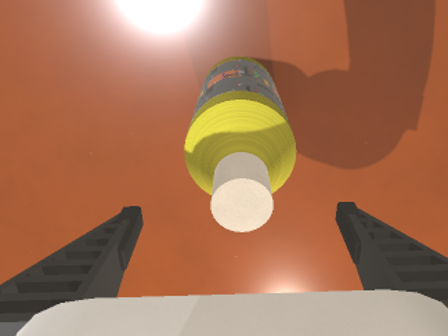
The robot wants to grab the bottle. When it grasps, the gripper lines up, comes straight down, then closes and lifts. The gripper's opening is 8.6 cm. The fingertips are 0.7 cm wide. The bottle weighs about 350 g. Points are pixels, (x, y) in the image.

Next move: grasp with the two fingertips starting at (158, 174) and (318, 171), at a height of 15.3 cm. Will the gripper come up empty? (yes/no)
no
